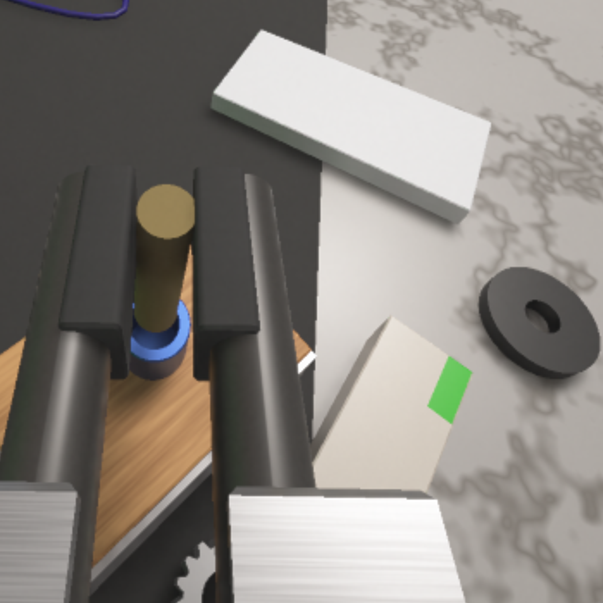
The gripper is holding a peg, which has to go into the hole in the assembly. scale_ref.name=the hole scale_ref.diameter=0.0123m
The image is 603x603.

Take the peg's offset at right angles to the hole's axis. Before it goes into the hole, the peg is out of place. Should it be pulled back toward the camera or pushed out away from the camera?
Pushed out
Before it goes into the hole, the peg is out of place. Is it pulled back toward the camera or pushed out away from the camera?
Pulled back
